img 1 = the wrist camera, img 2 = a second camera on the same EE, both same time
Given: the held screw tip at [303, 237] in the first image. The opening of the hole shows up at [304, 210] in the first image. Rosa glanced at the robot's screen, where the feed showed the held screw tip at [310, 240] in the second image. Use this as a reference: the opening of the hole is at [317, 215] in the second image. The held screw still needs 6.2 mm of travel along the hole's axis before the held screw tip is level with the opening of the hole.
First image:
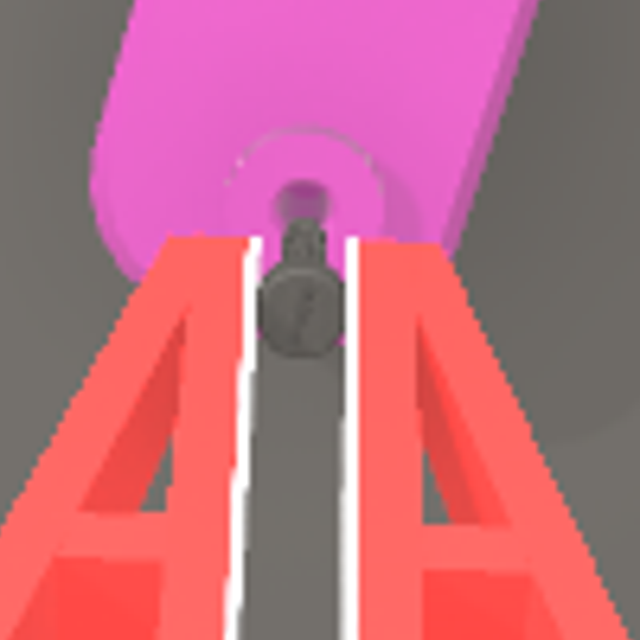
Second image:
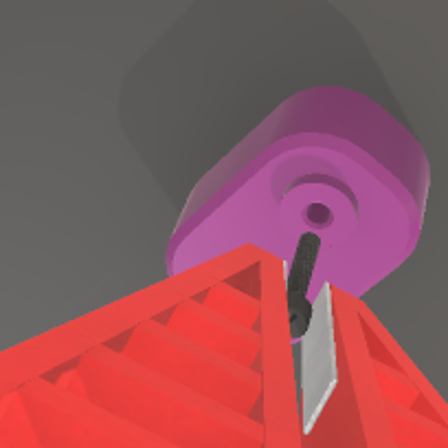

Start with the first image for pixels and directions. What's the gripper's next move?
It's lined up and straight, so guide it straight in.
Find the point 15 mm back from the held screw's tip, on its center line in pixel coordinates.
[301, 302]
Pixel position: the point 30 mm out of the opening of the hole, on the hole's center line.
[300, 341]
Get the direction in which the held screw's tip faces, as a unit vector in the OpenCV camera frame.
[0.01, -0.34, 0.94]
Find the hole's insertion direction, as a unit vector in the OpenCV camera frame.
[0.01, -0.34, 0.94]
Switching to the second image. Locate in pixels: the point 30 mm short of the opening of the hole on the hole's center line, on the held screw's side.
[276, 355]
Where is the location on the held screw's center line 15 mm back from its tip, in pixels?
[290, 309]
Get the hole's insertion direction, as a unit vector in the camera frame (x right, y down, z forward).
[0.18, -0.51, 0.84]
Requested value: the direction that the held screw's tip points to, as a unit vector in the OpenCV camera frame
[0.18, -0.51, 0.84]
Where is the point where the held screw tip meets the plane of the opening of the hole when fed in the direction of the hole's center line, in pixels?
[318, 214]
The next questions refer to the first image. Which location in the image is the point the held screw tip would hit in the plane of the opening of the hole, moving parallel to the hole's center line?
[304, 213]
